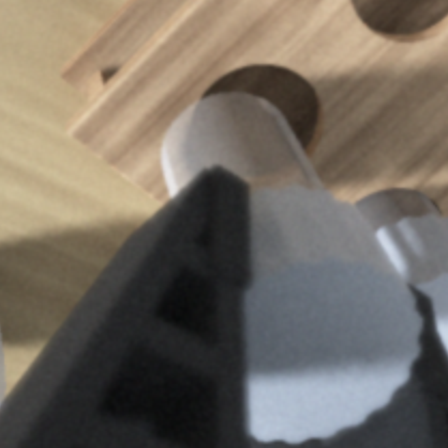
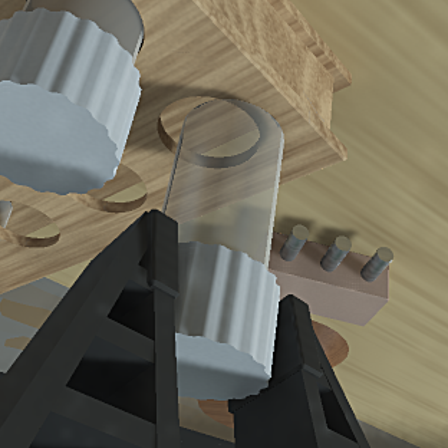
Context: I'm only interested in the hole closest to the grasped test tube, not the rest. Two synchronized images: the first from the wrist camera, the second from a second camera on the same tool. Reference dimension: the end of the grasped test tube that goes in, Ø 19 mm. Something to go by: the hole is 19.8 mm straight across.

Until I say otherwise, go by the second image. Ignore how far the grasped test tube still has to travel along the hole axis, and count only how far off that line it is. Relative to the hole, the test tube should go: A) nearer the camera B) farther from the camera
B
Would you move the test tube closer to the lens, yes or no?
No
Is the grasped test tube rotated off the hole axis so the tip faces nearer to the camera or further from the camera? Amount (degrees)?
0°
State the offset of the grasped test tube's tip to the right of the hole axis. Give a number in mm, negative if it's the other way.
4.5
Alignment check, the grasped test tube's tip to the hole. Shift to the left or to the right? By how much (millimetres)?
Left, 4.5 mm
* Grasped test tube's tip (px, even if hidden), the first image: (227, 150)
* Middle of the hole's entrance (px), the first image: (258, 127)
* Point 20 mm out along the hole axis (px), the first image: (291, 194)
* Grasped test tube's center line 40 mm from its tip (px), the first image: (295, 314)
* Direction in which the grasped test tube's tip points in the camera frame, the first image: [-0.26, -0.48, 0.84]
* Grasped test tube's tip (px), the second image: (233, 132)
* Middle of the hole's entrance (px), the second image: (208, 134)
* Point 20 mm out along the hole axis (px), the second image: (190, 219)
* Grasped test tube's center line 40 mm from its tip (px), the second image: (197, 326)
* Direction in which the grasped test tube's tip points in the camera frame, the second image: [0.15, -0.81, 0.56]
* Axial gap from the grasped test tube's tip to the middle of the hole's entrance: 1.0 mm
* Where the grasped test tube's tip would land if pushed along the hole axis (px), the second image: (234, 128)
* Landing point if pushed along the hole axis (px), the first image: (225, 147)
